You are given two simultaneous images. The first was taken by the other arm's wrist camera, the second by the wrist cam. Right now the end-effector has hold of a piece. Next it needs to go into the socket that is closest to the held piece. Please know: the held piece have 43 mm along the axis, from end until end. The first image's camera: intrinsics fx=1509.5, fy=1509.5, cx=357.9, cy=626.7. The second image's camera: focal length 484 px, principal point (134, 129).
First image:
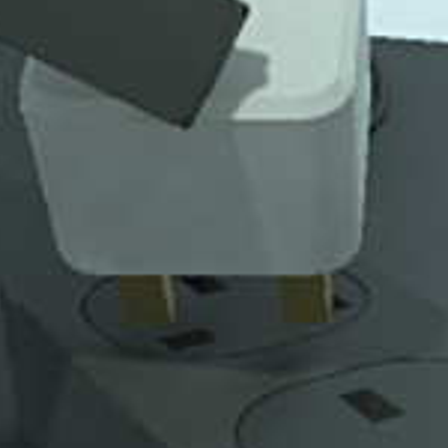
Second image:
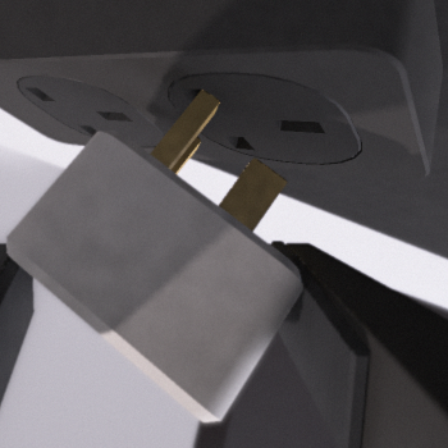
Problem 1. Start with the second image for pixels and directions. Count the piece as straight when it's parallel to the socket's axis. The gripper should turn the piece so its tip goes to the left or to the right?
So the tip goes to the left.

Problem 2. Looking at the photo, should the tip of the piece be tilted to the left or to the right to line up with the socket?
To the left.

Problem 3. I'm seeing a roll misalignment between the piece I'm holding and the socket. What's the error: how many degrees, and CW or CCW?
35.0° CW

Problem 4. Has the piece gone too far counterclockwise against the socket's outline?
No

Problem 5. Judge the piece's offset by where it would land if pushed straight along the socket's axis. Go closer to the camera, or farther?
Closer.

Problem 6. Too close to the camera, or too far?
Too far.

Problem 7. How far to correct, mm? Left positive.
-3.4 mm

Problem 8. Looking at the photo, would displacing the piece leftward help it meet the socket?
No

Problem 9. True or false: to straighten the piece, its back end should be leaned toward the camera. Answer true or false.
false
